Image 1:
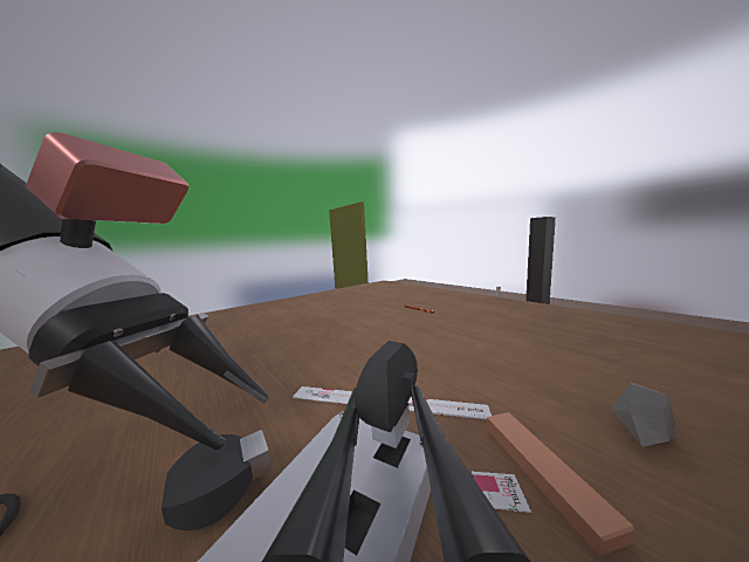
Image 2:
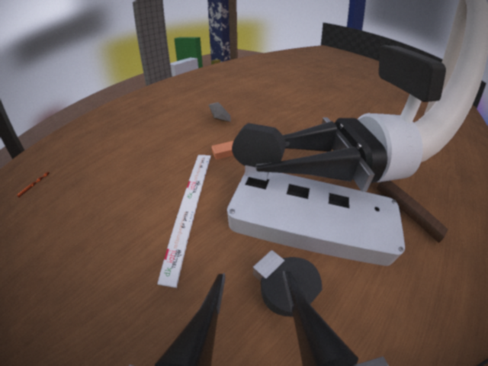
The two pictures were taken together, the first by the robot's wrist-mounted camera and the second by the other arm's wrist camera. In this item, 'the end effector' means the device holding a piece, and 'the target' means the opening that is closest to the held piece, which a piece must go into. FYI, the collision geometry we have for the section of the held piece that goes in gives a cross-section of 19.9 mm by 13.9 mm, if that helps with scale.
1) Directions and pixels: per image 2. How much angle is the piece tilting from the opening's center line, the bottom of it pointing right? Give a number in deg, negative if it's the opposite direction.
0

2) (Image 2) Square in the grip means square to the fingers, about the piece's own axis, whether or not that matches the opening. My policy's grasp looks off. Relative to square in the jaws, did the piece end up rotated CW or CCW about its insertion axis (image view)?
CW

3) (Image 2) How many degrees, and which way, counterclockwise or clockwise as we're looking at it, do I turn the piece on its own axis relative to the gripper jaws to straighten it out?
27 degrees counterclockwise

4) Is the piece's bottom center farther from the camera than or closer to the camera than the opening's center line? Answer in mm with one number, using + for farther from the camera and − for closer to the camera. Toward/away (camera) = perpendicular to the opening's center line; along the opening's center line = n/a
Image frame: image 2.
0
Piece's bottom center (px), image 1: (391, 431)
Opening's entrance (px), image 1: (392, 448)
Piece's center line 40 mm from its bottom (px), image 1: (388, 364)
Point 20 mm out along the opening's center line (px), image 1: (391, 416)
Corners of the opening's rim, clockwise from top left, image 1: (388, 431), (411, 439), (397, 468), (372, 457)
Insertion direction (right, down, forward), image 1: [0.05, 0.99, 0.16]
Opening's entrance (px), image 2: (257, 182)
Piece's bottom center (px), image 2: (257, 173)
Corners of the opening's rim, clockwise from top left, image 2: (249, 174), (269, 179), (265, 189), (244, 184)
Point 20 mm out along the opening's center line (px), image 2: (258, 165)
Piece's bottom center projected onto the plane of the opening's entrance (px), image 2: (257, 182)
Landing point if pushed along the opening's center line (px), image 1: (392, 448)
